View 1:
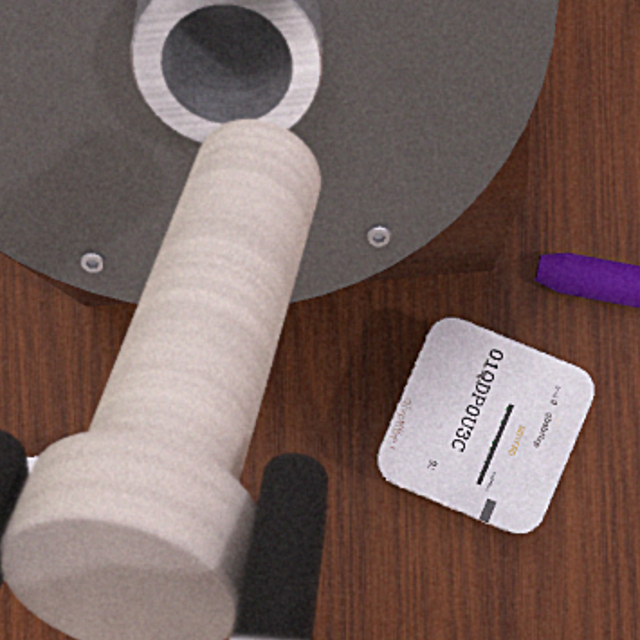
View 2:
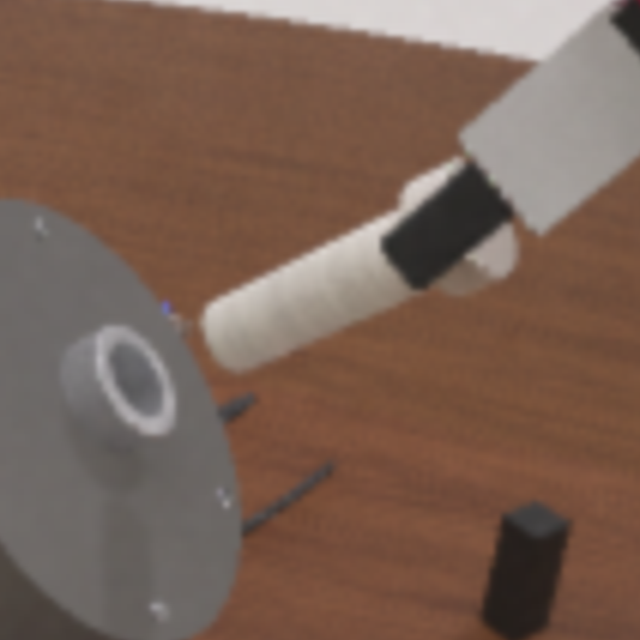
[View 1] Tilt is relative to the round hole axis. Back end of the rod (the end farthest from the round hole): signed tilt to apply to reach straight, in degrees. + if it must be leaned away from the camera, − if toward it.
-2°
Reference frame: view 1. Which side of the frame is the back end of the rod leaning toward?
Left
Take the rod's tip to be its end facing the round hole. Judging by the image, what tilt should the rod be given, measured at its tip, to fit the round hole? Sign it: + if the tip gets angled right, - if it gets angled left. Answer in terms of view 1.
-11°
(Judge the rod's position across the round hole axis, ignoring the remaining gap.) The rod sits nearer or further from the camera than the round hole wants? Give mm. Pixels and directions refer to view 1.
Further, 1.5 mm.
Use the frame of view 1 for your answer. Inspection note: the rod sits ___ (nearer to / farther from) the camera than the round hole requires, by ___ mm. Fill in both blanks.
Farther from, 1.5 mm
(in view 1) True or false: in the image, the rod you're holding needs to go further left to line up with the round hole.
True
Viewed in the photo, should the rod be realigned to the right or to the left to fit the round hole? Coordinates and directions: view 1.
Left
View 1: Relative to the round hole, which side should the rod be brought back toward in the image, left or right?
Left
